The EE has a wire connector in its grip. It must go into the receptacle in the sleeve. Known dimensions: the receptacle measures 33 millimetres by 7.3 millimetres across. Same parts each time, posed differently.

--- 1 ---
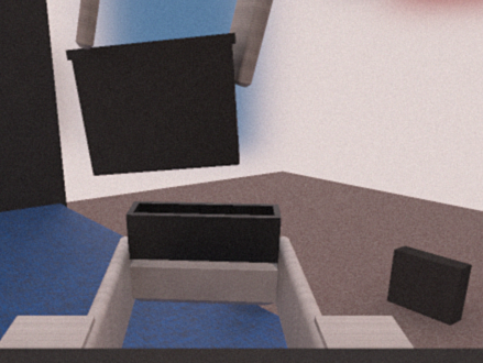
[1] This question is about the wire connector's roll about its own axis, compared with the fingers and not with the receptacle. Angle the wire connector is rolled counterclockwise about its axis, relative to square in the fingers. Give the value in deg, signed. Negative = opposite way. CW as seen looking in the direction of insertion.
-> -16

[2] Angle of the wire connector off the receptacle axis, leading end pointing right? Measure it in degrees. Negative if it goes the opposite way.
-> 5

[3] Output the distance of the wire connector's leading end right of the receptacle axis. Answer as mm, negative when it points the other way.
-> -8.3
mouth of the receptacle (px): [204, 209]
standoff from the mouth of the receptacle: 10.9 mm

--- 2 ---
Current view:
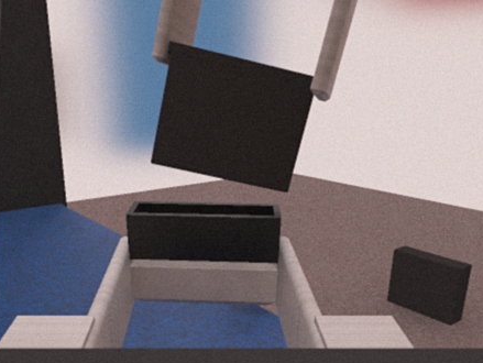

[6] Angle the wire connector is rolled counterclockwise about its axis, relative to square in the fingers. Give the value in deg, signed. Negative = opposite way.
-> 20

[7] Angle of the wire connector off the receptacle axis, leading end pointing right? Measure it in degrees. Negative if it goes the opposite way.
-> -12

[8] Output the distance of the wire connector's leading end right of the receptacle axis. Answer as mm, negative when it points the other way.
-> 3.4
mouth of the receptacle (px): [204, 209]
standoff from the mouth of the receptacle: 7.4 mm

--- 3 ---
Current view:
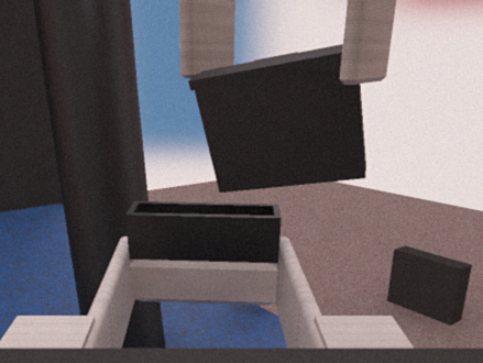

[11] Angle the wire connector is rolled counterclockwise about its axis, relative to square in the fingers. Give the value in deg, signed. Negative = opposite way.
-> 20

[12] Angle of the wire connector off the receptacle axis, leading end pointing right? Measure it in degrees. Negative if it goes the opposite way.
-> 13

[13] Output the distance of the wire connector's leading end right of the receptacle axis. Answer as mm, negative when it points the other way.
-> 19.8
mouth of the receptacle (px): [204, 209]
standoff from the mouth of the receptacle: 8.0 mm

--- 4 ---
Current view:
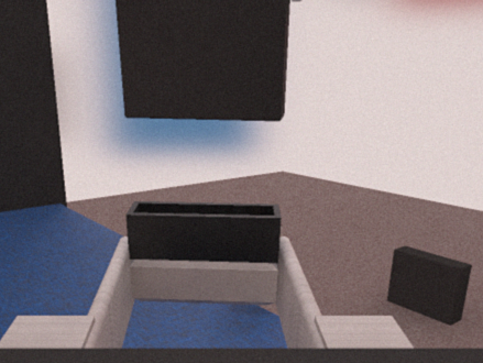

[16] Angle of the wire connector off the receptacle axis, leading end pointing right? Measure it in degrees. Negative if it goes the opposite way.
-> 1

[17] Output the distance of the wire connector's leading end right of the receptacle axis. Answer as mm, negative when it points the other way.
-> 0.0
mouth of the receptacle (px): [204, 209]
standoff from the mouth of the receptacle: 22.4 mm

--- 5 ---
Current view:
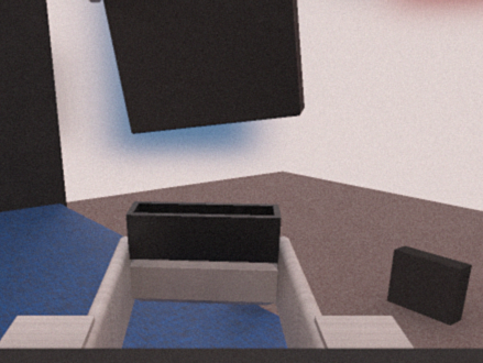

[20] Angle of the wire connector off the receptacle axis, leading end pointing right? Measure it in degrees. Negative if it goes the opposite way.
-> 9

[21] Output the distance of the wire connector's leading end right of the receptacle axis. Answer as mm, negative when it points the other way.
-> 2.5
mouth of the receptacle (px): [204, 209]
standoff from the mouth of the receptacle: 23.0 mm

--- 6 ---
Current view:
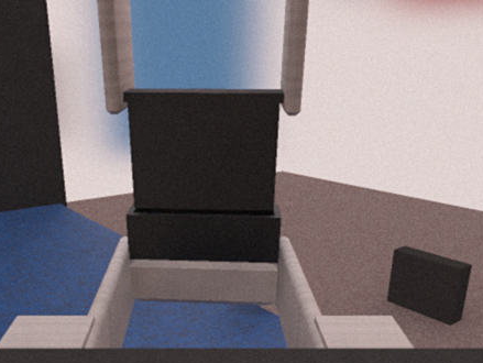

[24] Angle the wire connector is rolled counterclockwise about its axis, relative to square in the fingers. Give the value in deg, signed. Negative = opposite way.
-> 0

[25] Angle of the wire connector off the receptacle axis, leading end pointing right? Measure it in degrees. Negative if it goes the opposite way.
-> 0

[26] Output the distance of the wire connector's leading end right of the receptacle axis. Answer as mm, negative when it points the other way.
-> 0.0
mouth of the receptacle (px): [204, 209]
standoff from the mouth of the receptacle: 0.9 mm

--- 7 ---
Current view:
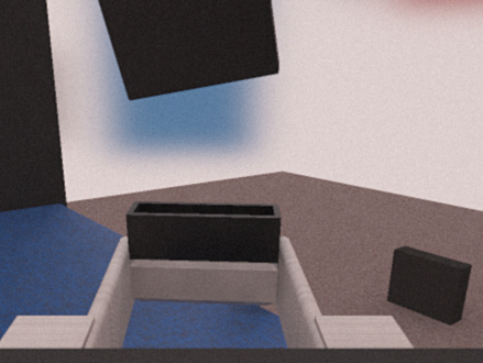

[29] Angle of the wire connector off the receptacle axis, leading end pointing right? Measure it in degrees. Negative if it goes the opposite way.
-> 12

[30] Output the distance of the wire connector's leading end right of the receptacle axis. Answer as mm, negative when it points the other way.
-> -0.1
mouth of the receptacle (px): [204, 209]
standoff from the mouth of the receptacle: 28.4 mm

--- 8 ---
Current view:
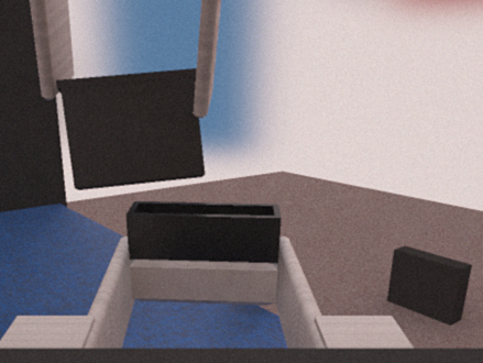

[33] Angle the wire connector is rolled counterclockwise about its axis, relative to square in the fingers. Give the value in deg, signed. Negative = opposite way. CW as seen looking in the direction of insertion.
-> 8

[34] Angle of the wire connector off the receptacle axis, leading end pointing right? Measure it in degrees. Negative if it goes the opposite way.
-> 5

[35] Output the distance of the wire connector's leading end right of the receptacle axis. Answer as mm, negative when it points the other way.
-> -15.3
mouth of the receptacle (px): [204, 209]
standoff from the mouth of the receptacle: 3.4 mm
